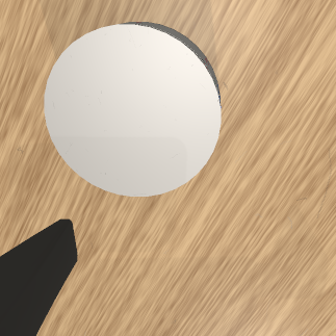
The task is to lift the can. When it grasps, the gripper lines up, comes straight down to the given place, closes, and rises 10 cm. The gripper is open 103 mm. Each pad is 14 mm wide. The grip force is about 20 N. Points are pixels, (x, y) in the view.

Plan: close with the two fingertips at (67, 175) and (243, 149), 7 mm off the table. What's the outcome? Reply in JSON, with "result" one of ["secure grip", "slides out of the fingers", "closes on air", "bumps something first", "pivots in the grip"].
{"result": "slides out of the fingers"}
